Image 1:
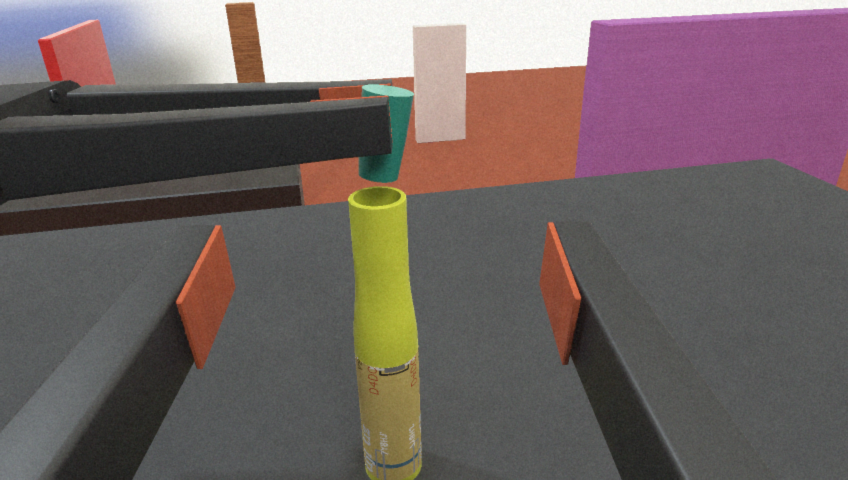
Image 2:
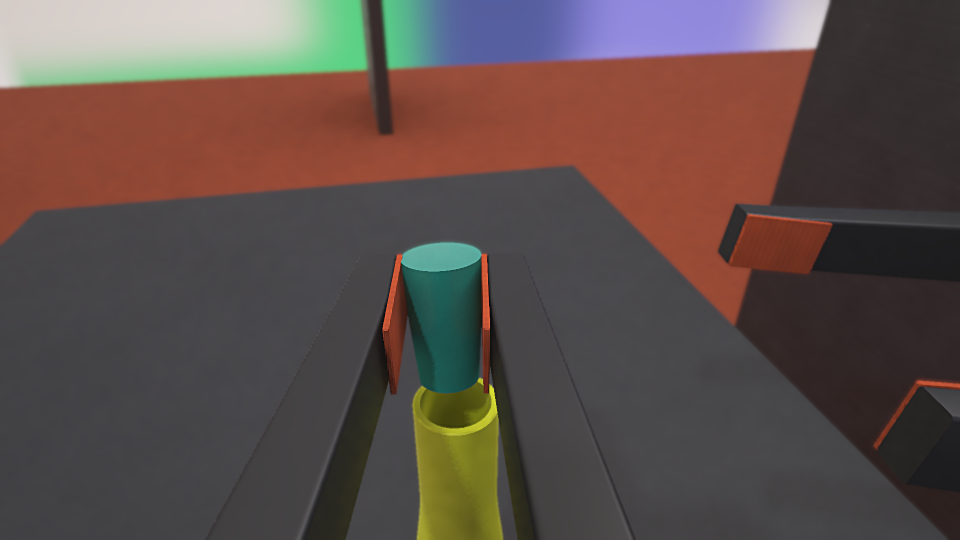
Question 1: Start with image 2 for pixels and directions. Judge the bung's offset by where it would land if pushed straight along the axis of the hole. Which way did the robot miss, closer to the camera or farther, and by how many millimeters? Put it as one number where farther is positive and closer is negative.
+0.8 mm

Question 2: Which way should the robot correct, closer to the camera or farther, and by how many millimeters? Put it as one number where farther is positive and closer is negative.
-0.8 mm

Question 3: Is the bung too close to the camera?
No.

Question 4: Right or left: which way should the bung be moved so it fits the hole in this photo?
right

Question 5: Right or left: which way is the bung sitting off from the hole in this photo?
left

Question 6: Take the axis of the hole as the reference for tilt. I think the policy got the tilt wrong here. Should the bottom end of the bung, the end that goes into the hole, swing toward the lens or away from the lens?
away

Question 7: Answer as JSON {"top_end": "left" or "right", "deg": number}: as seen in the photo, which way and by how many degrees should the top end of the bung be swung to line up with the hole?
{"top_end": "right", "deg": 2}
